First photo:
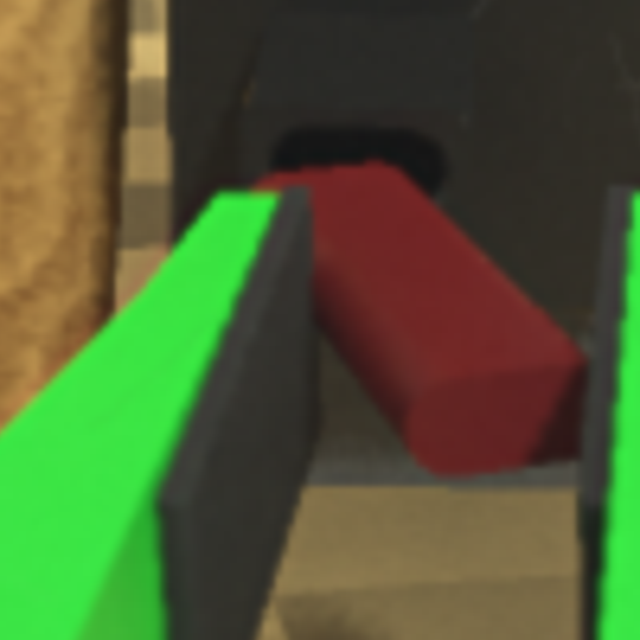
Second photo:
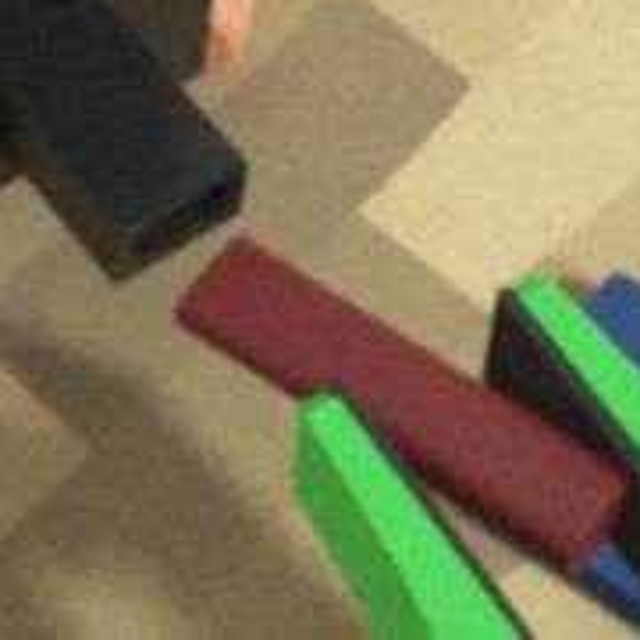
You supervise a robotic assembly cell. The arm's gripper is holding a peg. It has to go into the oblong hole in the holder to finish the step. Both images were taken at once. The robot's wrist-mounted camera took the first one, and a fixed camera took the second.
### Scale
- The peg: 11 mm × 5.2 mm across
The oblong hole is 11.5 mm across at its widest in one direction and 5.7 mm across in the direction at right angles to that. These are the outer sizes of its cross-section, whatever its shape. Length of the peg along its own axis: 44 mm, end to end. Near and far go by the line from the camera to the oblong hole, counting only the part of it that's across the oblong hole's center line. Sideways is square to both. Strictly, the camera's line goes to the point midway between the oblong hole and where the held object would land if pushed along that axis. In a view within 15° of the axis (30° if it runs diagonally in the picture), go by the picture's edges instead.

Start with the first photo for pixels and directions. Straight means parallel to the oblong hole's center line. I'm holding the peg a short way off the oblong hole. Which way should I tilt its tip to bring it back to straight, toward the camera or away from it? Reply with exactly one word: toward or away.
toward
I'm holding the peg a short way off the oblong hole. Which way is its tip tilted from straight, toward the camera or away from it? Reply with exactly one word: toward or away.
away
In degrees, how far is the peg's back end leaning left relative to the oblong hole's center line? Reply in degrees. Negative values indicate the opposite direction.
-14
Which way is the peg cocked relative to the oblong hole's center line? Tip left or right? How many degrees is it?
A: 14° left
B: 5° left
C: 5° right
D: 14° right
A
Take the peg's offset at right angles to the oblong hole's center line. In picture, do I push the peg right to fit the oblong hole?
Yes
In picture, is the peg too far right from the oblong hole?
No
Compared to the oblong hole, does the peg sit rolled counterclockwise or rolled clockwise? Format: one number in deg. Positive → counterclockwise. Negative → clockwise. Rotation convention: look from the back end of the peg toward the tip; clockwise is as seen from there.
3
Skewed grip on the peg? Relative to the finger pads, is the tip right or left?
Left
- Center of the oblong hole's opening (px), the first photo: [356, 174]
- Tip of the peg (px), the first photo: [329, 208]
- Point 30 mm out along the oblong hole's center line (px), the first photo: [330, 352]
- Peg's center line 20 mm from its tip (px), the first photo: [402, 292]
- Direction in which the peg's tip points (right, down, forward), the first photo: [-0.33, -0.24, 0.91]
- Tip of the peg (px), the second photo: [209, 279]
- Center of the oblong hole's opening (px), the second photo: [181, 224]
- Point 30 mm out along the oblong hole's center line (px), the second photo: [381, 458]
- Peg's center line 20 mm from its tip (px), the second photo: [385, 390]
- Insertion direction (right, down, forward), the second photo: [-0.58, -0.64, 0.51]
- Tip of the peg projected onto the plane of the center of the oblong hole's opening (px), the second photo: [169, 231]
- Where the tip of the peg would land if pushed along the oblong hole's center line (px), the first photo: [334, 175]
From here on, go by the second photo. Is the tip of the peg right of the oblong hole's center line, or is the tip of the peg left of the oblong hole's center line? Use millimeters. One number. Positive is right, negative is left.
-1.3
